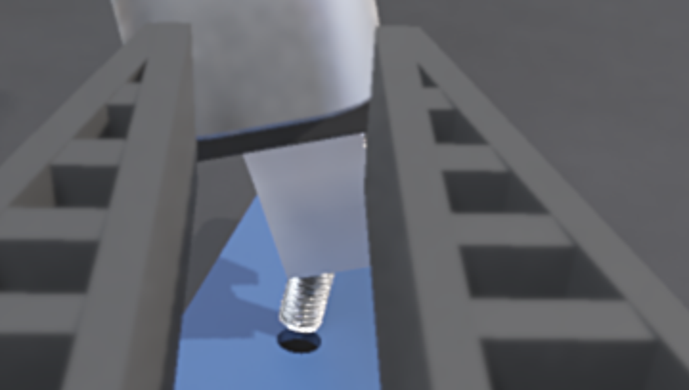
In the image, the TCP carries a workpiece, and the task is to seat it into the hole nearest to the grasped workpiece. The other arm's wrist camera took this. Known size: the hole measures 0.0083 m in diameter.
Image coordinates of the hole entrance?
[299, 340]
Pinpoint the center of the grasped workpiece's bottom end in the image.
[299, 320]
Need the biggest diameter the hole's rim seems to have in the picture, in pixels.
46
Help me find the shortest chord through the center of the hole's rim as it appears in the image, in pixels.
27
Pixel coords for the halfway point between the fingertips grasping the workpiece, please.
[333, 242]
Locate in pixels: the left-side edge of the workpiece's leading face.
[278, 315]
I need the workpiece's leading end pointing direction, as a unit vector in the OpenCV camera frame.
[-0.23, 0.91, 0.36]
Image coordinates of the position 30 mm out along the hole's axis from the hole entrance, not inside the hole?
[311, 192]
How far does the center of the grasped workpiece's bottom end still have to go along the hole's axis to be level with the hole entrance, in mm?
2.2 mm
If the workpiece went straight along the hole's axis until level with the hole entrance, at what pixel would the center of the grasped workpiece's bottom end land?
[298, 330]
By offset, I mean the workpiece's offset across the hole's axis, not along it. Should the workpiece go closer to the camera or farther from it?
Closer
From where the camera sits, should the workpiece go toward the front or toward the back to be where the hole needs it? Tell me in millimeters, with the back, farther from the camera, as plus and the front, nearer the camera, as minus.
-3.2 mm
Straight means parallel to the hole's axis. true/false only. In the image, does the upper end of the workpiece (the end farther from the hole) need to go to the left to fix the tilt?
true
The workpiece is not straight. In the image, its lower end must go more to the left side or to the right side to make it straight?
right
